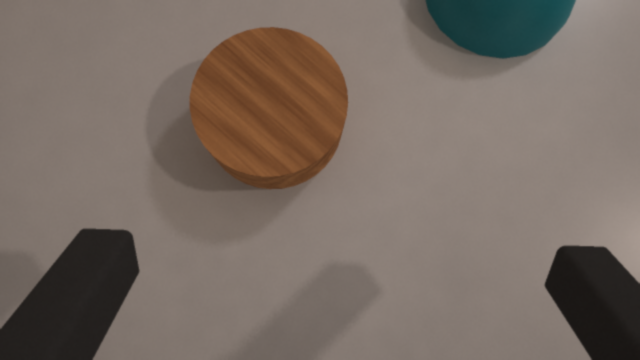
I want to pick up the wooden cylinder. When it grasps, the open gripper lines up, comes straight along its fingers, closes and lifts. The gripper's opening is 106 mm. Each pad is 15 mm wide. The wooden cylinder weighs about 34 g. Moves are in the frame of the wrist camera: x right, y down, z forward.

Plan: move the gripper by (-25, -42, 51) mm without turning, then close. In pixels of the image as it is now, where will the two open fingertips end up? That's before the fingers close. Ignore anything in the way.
(124, 116) and (411, 128)

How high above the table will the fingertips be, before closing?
12 mm

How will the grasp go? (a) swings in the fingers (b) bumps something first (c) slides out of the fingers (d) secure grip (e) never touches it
d

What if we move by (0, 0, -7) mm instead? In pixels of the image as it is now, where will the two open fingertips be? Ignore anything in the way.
(124, 257) and (565, 272)
